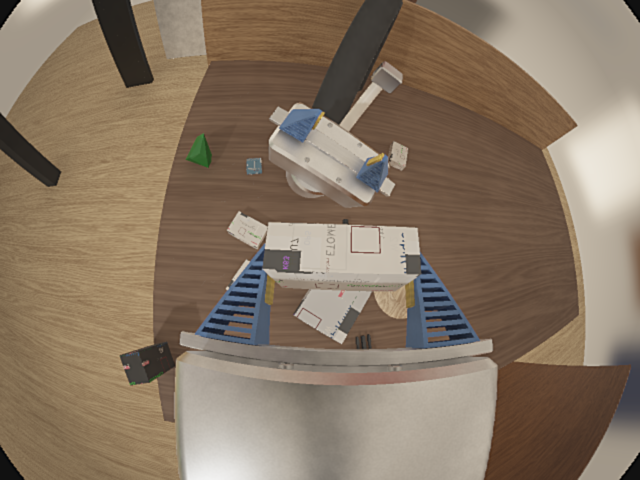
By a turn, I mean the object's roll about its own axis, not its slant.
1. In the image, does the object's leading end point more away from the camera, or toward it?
Away

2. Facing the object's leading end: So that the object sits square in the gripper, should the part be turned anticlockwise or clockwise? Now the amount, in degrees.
0 deg
